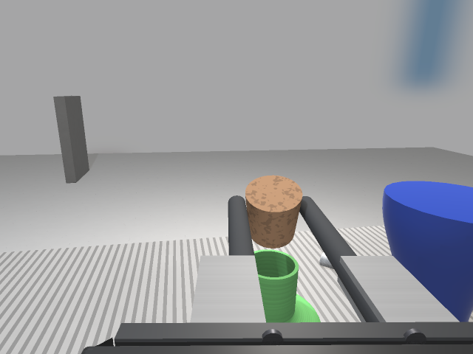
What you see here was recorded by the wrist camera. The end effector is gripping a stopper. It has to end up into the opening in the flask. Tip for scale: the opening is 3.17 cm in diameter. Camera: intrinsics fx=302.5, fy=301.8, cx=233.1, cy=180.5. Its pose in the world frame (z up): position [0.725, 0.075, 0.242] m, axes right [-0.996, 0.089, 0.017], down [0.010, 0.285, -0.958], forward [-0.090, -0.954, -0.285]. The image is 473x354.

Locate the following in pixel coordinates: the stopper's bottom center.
[271, 230]

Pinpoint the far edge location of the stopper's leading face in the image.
[272, 214]

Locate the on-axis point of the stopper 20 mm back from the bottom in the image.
[272, 207]

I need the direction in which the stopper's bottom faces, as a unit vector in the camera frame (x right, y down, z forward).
[0.04, 0.79, 0.62]

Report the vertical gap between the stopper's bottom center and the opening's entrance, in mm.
23

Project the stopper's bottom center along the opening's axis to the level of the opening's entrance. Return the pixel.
[269, 262]

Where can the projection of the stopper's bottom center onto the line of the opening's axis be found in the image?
[272, 231]

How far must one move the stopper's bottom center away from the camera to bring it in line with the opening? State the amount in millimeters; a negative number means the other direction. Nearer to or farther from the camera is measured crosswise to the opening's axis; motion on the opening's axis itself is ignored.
-1

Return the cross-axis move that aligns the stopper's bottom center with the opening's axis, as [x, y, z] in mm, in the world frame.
[-0.4, 1.2, 0.0]

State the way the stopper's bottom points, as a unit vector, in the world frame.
[-0.09, -0.36, -0.93]

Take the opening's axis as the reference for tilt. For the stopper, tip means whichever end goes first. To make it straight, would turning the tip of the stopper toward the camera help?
Yes

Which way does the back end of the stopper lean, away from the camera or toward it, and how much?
Toward the camera, 22 degrees.

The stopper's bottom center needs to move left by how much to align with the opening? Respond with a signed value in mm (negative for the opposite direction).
-1

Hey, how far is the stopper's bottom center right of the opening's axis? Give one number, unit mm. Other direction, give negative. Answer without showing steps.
-1
